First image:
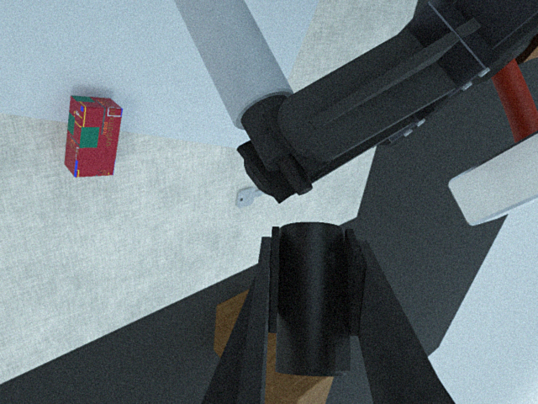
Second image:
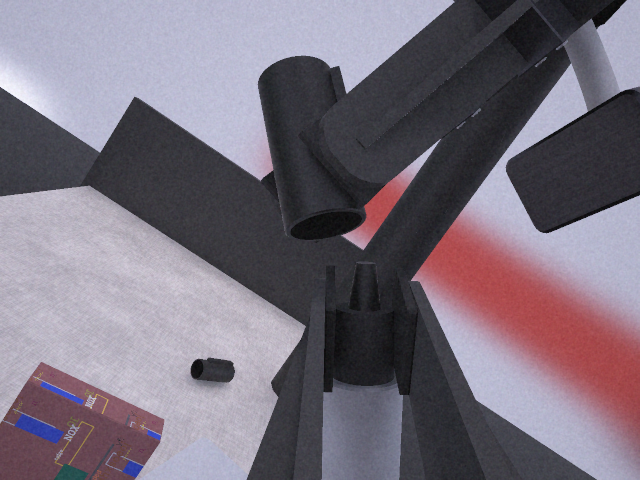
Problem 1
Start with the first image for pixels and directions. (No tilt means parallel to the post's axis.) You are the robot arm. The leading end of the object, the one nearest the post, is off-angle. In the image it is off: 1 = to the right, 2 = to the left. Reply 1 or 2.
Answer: 1

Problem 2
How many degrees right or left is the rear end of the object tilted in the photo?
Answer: 26° left.

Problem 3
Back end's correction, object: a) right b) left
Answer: a

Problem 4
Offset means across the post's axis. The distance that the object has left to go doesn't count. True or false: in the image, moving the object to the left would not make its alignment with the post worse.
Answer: False

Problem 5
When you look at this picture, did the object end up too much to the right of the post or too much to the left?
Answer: left

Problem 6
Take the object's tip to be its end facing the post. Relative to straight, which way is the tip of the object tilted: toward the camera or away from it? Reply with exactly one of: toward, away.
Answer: away

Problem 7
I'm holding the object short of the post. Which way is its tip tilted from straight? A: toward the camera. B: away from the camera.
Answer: B

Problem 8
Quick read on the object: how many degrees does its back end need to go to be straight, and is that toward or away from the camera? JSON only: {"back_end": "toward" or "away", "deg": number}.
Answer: {"back_end": "away", "deg": 6}

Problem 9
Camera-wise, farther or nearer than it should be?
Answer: Farther
